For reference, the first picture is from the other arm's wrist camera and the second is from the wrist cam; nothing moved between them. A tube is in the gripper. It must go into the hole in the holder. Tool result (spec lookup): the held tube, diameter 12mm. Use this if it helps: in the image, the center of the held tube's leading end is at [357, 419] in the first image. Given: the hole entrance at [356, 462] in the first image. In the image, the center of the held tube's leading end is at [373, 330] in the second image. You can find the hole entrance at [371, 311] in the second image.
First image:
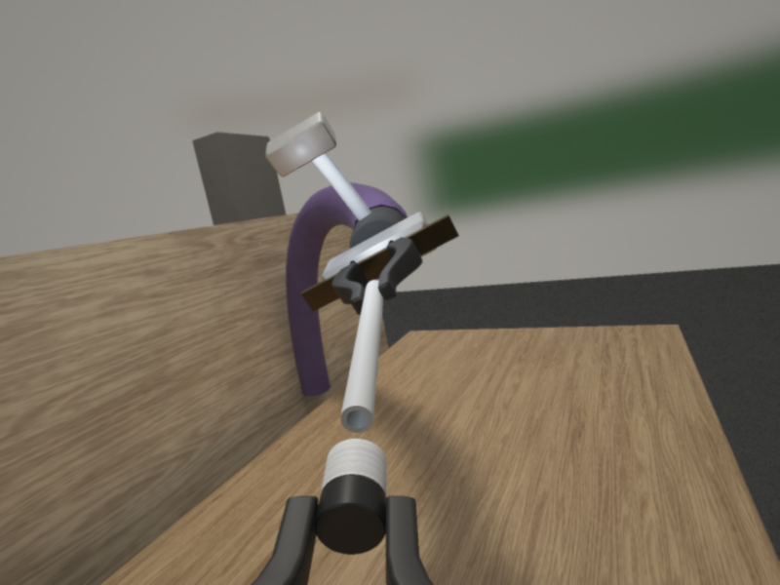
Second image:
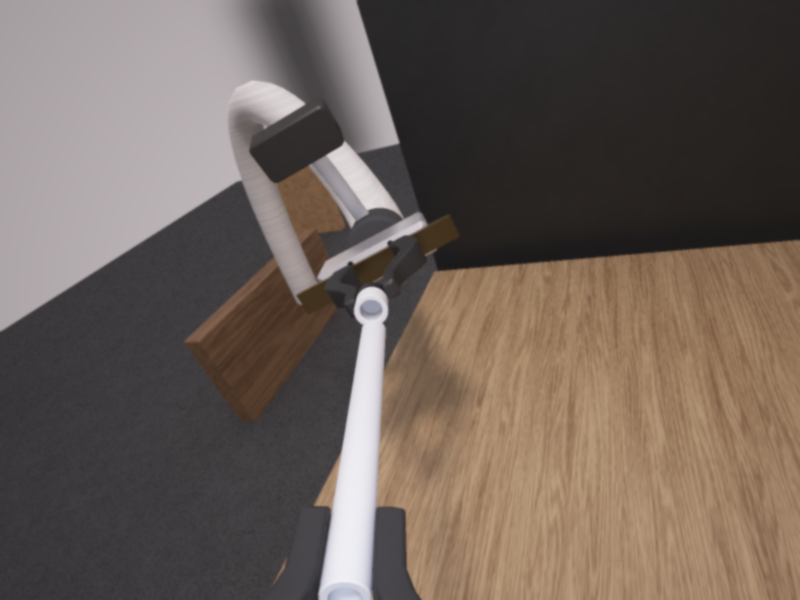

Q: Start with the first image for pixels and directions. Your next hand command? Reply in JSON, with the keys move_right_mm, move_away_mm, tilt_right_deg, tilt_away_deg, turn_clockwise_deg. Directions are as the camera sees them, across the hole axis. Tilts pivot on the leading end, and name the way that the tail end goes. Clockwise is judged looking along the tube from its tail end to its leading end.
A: {"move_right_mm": 1.5, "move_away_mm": -2.3, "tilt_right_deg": -1, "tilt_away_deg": -1, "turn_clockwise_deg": 0}
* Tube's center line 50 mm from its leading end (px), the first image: [366, 352]
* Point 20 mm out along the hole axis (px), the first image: [360, 421]
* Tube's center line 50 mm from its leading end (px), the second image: [368, 384]
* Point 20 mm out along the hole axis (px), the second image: [369, 325]
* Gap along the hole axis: 24 mm
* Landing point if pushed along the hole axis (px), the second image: [375, 313]
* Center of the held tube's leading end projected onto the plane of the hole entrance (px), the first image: [351, 468]
